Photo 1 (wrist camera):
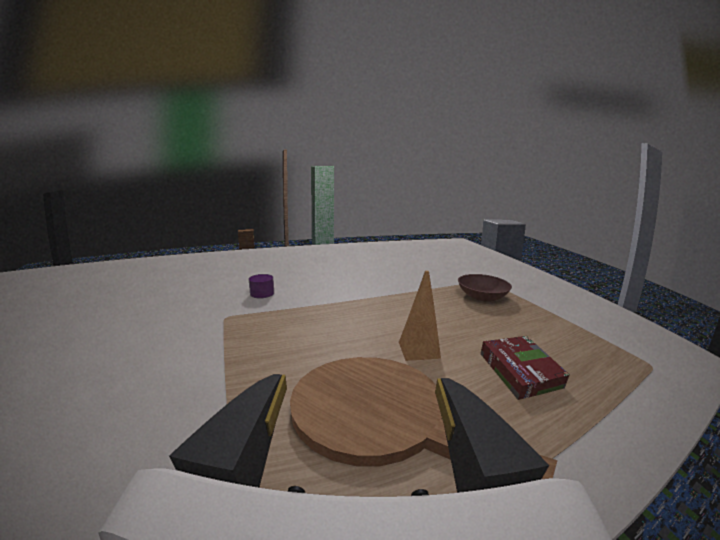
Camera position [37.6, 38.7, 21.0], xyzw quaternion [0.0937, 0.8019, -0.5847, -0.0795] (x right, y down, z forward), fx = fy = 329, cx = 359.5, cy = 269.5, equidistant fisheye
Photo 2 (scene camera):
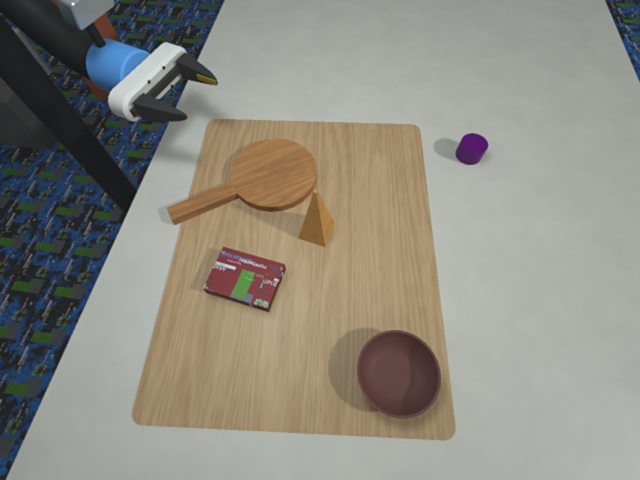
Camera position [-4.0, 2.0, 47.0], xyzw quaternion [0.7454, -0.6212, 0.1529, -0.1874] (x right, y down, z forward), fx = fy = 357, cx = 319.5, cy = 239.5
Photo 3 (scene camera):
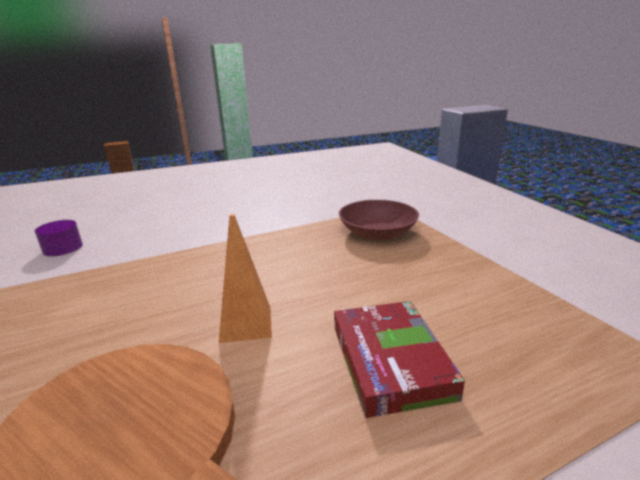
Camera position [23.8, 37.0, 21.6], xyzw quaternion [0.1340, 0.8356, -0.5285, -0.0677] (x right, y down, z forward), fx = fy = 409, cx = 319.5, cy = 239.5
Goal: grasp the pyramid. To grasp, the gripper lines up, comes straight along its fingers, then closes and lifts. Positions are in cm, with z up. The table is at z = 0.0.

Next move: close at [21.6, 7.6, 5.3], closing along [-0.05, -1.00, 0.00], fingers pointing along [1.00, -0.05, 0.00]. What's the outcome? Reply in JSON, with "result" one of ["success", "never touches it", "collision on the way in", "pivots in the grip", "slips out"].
{"result": "success"}
